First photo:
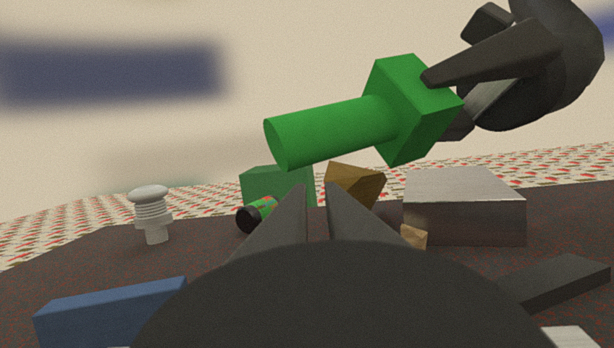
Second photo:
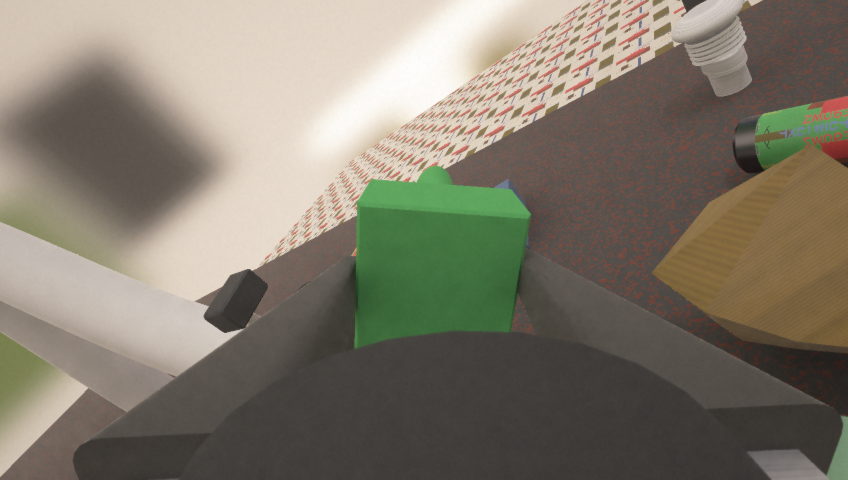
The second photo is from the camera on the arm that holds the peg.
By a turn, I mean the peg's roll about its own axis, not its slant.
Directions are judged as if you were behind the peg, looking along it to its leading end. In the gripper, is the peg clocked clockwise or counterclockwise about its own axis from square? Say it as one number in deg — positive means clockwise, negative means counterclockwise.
7.3
